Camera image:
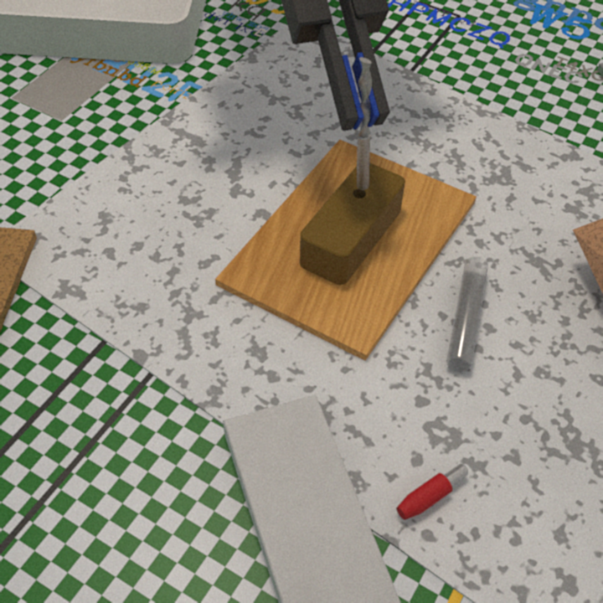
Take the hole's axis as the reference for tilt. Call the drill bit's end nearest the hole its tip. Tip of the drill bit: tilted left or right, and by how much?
Right by 3°
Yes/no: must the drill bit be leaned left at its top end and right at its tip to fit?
no
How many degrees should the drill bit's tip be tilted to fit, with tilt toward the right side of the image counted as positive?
-3°
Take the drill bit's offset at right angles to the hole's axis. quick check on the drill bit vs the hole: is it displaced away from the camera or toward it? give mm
toward the camera, 3 mm
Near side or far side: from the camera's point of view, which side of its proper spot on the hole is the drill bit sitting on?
Near side
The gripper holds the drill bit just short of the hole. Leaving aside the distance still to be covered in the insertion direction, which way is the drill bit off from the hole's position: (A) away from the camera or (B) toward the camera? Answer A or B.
B
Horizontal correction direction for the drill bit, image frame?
left
